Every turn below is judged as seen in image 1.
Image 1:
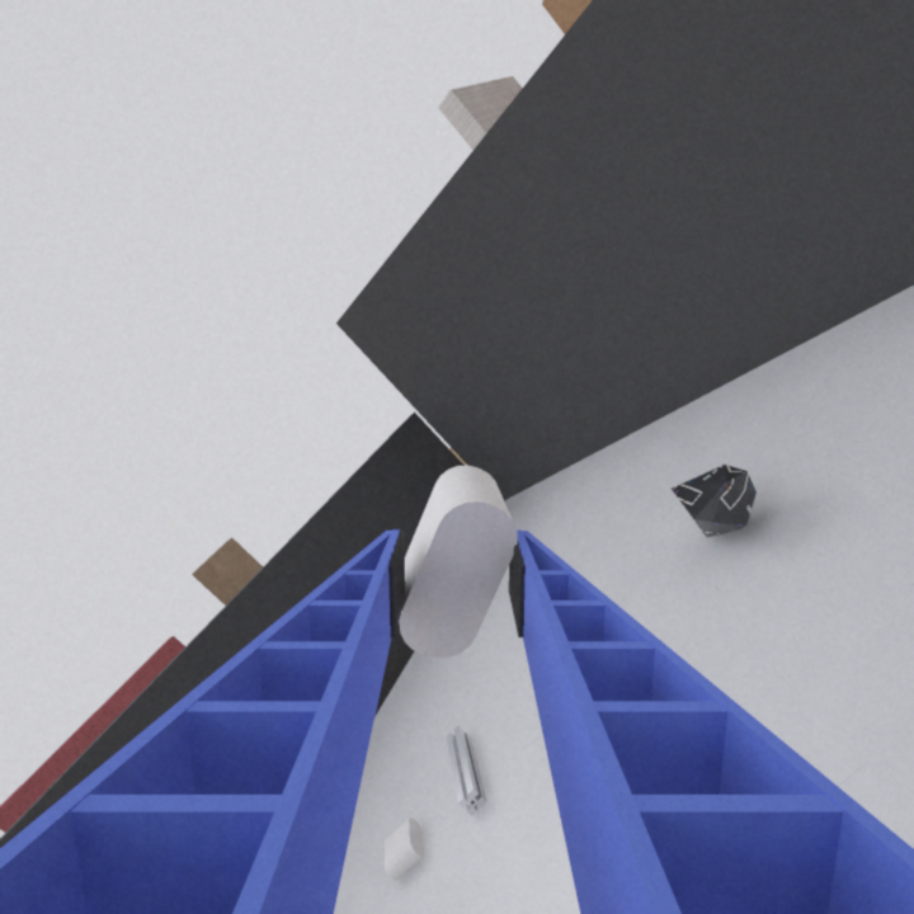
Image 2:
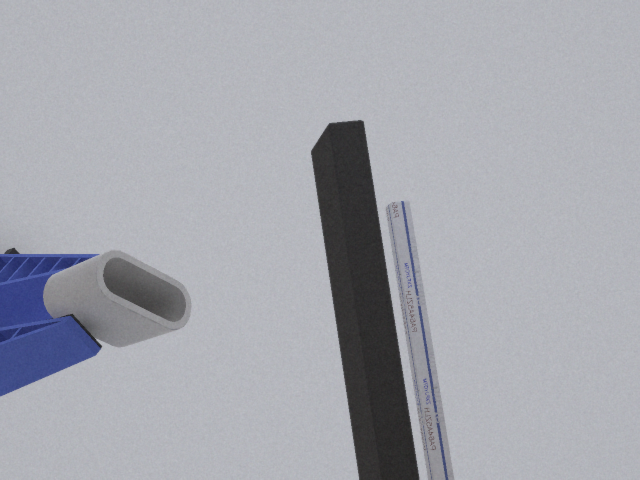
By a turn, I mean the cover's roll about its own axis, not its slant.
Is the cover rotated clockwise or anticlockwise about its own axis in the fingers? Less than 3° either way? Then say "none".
clockwise

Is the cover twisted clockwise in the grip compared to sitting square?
yes

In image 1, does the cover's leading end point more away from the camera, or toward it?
away

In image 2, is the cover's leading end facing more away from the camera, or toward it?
toward
